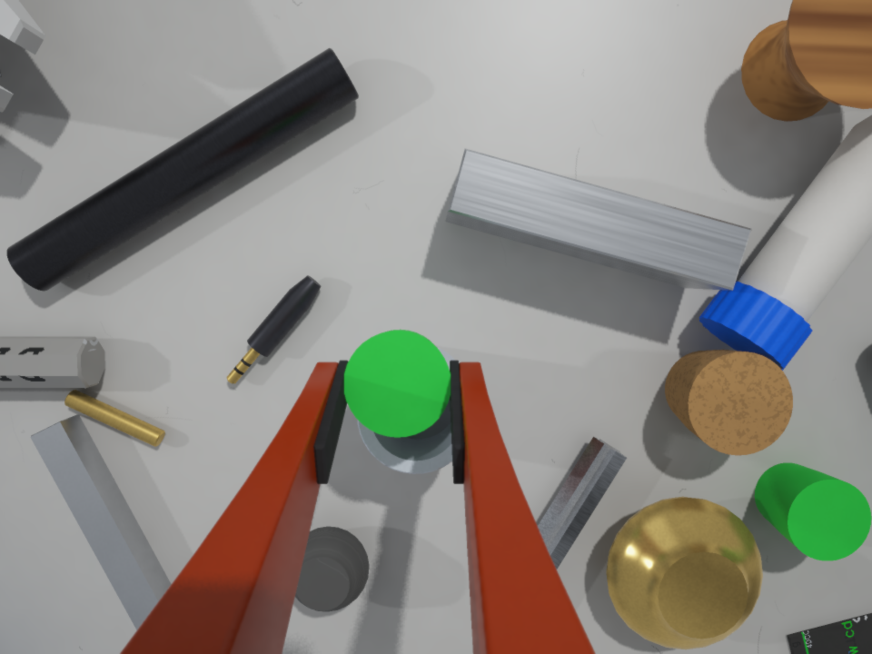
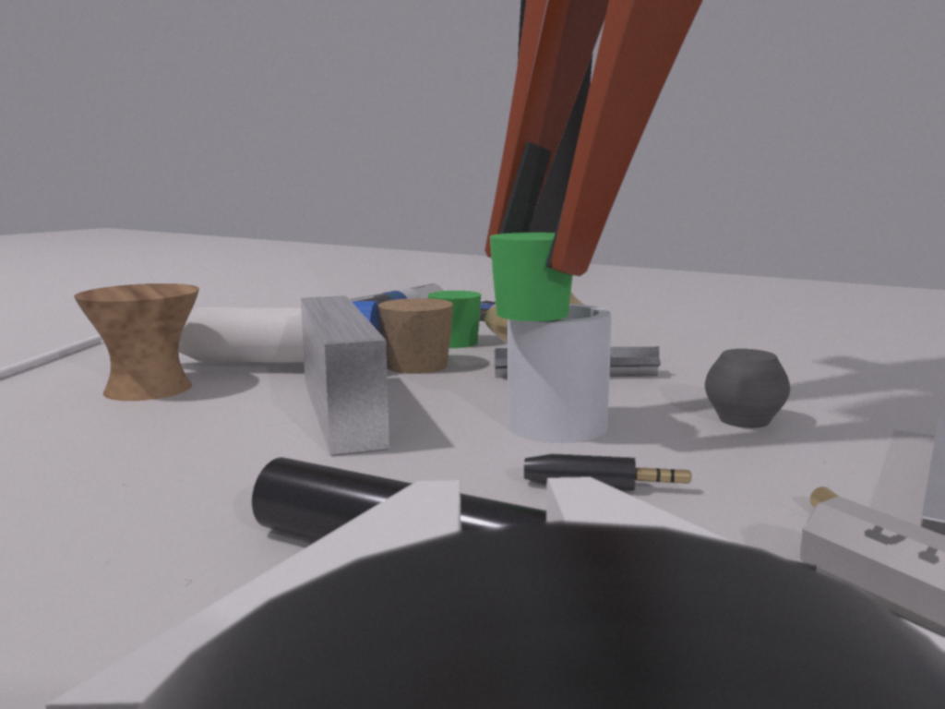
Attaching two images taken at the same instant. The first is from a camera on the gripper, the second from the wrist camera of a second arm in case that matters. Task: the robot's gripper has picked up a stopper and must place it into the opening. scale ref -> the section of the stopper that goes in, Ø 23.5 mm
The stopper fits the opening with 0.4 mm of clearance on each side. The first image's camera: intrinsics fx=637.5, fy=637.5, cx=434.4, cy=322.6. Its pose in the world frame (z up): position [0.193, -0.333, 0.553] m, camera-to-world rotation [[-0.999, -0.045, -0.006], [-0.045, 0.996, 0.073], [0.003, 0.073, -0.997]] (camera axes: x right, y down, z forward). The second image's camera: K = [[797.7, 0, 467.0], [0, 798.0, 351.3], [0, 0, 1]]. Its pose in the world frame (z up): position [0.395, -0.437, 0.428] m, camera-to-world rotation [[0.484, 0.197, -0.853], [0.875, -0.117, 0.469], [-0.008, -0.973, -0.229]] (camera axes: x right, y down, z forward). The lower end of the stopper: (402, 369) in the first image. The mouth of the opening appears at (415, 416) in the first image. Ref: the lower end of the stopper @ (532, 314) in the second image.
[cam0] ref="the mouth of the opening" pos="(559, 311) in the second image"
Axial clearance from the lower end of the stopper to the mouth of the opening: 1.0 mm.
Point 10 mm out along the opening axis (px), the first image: (414, 425)
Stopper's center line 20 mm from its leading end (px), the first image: (398, 382)
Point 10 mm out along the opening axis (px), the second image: (559, 279)
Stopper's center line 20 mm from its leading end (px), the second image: (532, 246)
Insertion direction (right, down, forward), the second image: [0.01, 0.97, 0.23]
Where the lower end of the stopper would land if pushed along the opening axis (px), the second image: (532, 318)
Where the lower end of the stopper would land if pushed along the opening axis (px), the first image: (402, 369)
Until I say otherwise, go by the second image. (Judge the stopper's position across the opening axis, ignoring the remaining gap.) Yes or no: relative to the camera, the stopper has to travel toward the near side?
No
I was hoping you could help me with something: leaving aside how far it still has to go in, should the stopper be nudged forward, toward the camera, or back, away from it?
back
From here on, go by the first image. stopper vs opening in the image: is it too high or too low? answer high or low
high
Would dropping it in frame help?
Yes
